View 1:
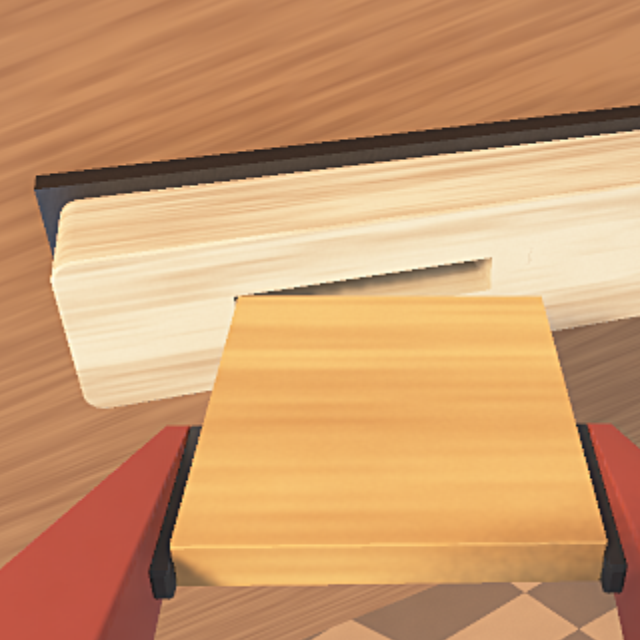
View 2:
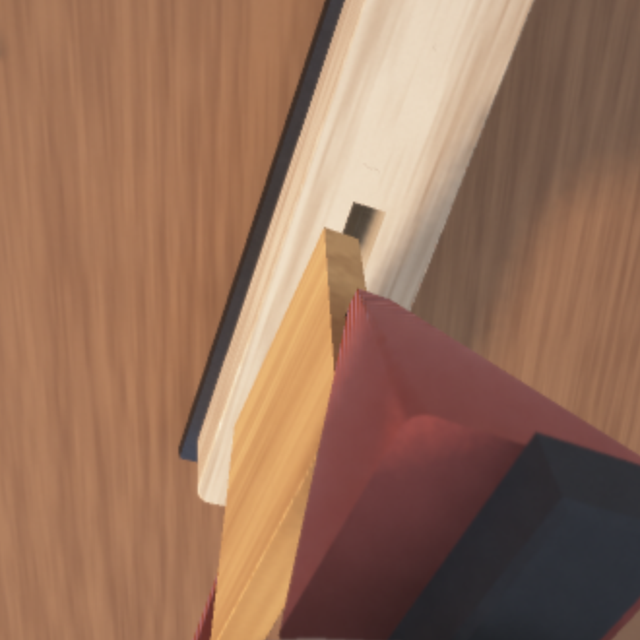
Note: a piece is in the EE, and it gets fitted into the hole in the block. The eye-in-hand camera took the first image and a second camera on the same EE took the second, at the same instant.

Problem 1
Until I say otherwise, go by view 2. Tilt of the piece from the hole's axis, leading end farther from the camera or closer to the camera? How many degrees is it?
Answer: 9° closer

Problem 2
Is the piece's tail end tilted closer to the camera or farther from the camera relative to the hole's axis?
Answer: Farther

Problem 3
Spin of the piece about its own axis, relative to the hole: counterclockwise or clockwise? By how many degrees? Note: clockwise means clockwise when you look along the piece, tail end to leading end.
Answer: 2° clockwise

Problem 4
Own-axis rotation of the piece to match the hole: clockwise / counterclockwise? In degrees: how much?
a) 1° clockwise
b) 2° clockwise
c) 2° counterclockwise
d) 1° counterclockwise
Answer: c

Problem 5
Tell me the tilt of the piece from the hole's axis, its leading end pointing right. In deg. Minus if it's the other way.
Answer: 10

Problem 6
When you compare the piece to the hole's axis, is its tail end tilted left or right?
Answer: Left

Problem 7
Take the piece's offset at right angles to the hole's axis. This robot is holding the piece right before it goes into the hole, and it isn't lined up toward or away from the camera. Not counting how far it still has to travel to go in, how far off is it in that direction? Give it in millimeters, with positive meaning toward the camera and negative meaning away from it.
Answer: +6.4 mm

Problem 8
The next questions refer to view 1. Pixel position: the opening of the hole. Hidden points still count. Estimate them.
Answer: (367, 293)

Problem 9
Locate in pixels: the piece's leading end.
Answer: (390, 312)

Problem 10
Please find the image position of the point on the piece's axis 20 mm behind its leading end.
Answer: (390, 398)

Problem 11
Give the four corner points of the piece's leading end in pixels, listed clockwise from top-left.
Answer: (238, 295), (541, 295), (537, 328), (242, 329)

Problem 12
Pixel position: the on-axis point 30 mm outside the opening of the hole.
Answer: (410, 405)

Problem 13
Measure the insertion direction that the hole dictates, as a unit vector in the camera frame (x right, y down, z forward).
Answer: [-0.26, -0.53, 0.81]

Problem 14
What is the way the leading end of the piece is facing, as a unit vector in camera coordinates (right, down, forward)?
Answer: [-0.03, -0.51, 0.86]

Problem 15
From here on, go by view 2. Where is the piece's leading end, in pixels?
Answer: (291, 338)

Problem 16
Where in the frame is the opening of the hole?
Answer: (331, 311)

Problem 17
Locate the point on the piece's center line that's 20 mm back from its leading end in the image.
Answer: (290, 412)

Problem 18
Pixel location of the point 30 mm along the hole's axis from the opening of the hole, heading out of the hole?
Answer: (360, 372)

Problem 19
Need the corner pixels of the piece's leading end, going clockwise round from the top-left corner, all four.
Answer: (324, 226), (358, 238), (264, 434), (234, 425)

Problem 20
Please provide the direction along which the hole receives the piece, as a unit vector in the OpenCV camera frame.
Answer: [-0.16, -0.32, 0.93]

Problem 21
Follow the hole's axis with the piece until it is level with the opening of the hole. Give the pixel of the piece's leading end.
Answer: (280, 299)

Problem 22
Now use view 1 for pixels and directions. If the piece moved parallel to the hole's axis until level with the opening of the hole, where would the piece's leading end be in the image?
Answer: (361, 240)

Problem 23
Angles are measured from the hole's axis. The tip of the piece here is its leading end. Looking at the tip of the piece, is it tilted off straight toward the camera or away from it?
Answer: Away

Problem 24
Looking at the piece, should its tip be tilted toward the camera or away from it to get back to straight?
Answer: toward

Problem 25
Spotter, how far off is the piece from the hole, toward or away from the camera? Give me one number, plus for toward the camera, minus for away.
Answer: +10.7 mm

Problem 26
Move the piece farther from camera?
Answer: Yes
